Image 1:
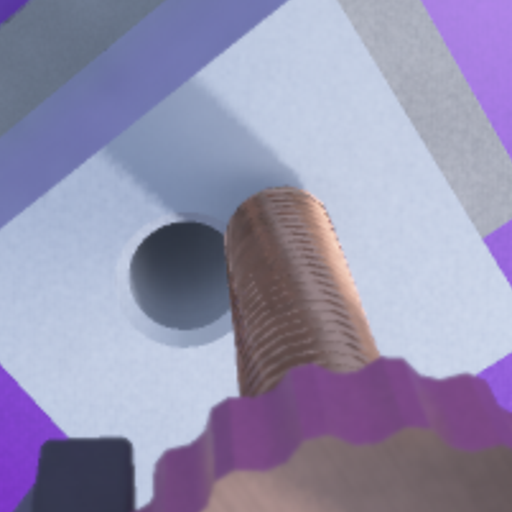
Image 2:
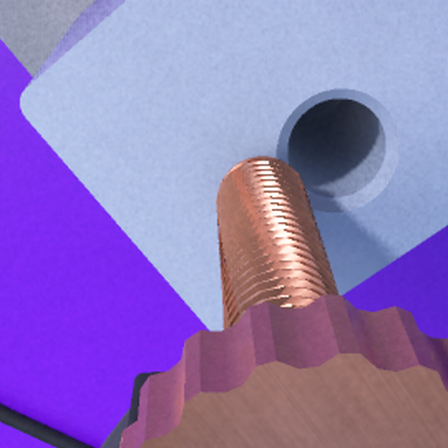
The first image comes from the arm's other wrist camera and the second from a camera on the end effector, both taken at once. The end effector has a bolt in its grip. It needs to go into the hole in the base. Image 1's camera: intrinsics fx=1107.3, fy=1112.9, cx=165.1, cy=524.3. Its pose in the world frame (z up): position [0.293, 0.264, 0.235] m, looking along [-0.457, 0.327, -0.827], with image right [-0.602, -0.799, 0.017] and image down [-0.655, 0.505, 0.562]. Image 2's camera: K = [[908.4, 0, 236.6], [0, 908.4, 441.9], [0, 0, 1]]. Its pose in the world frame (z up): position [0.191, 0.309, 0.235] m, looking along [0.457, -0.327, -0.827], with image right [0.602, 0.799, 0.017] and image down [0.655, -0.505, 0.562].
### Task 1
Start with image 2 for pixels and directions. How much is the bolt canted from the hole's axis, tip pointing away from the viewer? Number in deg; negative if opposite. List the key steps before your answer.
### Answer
If it were straight, the bolt would be seen about 19° from end-on
It's seen about 20° from end-on
Its tail end leans 20 - 19 = 1° away from the viewer, so its tip points toward the viewer
Answer: -1
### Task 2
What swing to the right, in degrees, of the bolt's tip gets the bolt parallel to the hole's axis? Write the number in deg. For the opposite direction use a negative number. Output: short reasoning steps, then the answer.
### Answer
Tip at [261, 199]
50 mm back along its center line: [286, 335]
If it were straight, that would be at [276, 334]
The difference has a component of 8.7 px to the right
At about 7.9 px/mm, that's 8.7 / 7.9 = 1.1 mm
Its tail end leans asin(1.1 / 50) = 1° that way, so its tip points to the left
Answer: 1
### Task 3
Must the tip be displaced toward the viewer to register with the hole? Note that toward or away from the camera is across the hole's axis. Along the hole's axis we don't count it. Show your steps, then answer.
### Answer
Image 2: tip at [261, 199], hole at [338, 153]
Image 1: tip at [278, 239], hole at [185, 282]
Let g be the gap along the axis, d the offset away from image 2's camera, and s the offset to the right in image 2
s ≈ -14.5 mm
In image 2 it looks 2.2 mm out along the axis: 0.31 g + 0.94 d + 0.14 s = 2.2
In image 1 it looks -4.7 mm out along the axis: 0.37 g - 0.91 d + 0.16 s = -4.7
Solving: g = 2.6 mm, d = 3.7 mm
Answer: yes
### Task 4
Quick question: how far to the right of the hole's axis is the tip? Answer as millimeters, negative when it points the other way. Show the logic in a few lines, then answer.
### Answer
Tip at [261, 199], hole at [338, 153]
Gap along the axis ≈ 2.4 mm
Pushed straight in, it lands at [260, 195]
Its miss has a component of 84.8 px to the left
Scale that way ≈ 5.86 px/mm
Offset = 84.8 / 5.86 = 14.5 mm
Answer: -14.5
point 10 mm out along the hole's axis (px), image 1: [188, 309]
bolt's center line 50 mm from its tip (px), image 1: [315, 405]
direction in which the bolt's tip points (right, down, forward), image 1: [0.01, -0.56, 0.83]
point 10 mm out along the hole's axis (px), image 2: [344, 171]
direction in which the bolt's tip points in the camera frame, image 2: [-0.04, -0.56, 0.82]
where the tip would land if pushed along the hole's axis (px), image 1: [276, 233]
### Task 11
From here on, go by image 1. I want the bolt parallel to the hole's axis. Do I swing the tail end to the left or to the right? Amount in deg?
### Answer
right, 1 degree
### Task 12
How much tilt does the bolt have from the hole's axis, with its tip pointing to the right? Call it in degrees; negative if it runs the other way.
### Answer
1
